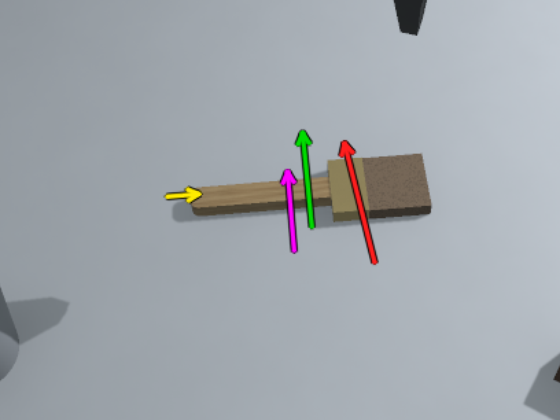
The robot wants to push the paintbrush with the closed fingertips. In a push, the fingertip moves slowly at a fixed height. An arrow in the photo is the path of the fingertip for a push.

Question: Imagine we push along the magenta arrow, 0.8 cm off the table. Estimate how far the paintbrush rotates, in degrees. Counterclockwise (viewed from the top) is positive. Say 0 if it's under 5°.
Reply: -25
